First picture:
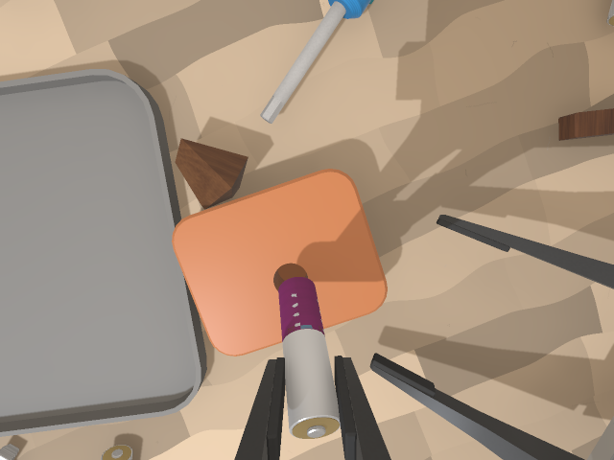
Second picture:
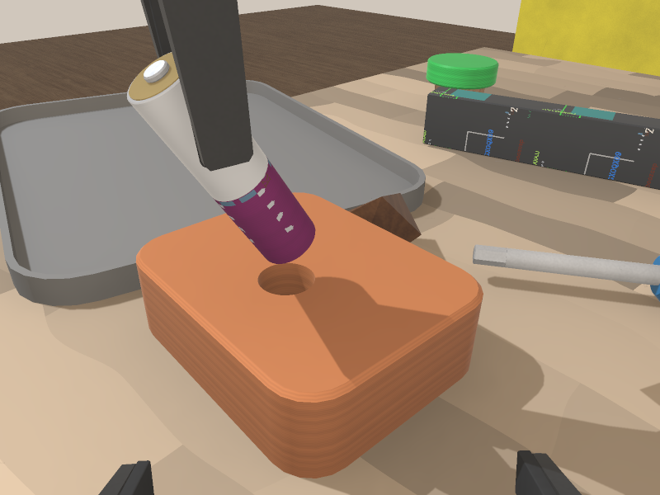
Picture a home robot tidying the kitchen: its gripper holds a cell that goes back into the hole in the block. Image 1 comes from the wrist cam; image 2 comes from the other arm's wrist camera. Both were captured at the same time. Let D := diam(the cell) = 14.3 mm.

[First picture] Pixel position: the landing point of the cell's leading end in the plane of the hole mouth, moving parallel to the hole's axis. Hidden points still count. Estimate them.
(297, 279)

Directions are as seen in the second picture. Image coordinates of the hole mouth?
(286, 278)

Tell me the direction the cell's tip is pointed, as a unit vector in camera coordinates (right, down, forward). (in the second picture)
[0.41, 0.58, 0.70]

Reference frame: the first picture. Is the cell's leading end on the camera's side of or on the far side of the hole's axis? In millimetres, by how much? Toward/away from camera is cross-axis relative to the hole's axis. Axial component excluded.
0 mm

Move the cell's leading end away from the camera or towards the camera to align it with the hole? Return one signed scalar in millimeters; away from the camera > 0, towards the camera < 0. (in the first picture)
0

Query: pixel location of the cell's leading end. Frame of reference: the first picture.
(296, 289)

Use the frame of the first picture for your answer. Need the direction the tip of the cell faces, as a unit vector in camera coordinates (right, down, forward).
[-0.13, -0.61, 0.78]

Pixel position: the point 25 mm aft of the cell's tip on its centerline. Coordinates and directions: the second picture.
(234, 170)

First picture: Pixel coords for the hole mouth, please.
(290, 280)

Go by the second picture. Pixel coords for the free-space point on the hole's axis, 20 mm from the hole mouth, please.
(284, 208)

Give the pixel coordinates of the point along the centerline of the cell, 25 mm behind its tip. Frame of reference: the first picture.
(304, 346)

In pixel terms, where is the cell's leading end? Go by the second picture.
(289, 240)

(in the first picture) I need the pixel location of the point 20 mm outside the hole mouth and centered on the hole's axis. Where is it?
(288, 295)

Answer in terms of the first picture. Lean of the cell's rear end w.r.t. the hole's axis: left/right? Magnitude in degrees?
10° right

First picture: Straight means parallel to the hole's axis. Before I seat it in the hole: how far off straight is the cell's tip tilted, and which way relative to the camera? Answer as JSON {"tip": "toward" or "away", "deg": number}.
{"tip": "toward", "deg": 30}

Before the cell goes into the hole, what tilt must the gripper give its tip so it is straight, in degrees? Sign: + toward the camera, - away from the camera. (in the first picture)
-30°

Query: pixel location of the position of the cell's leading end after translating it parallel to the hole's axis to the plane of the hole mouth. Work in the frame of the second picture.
(290, 284)

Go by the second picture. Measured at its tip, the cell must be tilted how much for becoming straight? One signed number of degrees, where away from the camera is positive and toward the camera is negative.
-18°

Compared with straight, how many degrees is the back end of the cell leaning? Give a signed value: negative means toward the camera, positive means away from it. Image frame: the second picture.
-18°
